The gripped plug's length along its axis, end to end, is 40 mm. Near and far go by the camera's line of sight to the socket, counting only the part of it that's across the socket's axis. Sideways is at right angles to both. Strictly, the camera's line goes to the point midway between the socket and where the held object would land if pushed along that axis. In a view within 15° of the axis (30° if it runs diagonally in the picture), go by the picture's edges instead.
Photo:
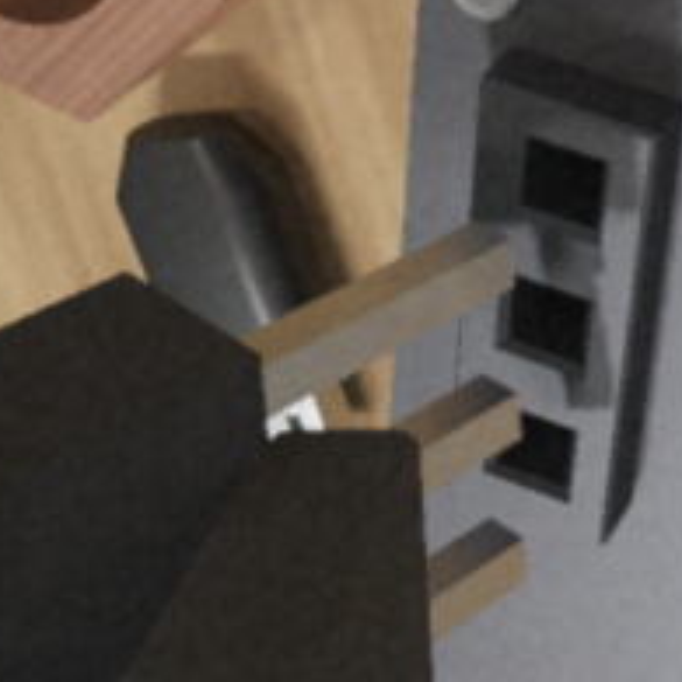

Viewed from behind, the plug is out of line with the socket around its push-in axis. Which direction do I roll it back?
Clockwise

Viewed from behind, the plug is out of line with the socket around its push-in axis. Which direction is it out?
Counterclockwise

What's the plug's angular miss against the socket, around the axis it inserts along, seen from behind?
9 degrees counterclockwise

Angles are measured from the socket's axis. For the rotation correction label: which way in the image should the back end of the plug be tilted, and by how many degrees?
Right, 19°

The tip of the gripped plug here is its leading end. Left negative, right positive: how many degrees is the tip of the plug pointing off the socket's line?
19°

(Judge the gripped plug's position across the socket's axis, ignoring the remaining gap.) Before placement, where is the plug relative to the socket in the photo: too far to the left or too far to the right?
It's too far to the right.

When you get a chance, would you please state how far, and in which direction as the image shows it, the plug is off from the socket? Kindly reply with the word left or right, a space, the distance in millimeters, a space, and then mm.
right 1.2 mm

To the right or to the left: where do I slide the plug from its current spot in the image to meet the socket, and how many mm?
To the left, 1.2 mm
